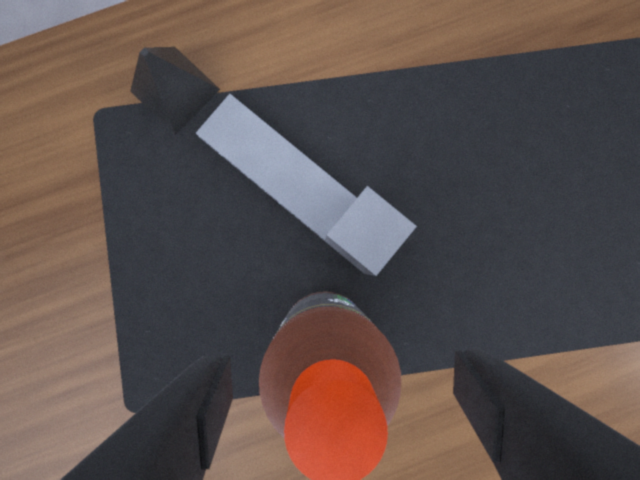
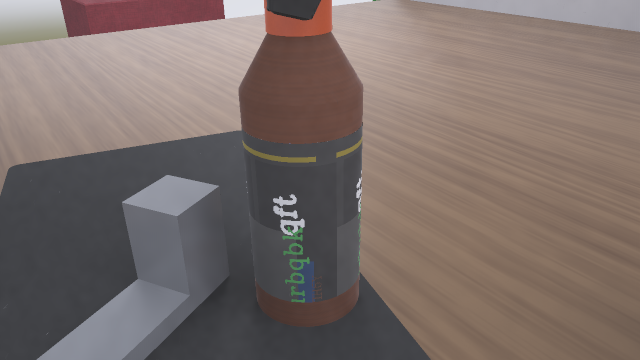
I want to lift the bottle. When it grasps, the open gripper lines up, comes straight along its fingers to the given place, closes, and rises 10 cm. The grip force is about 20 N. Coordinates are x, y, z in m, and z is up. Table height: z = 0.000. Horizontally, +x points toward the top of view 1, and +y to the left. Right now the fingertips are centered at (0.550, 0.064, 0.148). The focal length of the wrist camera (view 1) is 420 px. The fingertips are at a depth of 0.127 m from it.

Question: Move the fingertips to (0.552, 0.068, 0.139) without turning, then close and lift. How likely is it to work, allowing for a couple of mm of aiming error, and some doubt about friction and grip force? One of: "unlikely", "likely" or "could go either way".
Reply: likely

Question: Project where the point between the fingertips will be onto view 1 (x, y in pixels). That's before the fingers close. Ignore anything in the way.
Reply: (327, 359)

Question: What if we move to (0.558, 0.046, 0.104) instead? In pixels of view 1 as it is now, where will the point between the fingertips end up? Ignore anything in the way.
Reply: (378, 326)

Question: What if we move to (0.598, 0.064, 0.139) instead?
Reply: (340, 220)

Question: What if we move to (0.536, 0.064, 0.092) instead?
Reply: (335, 372)
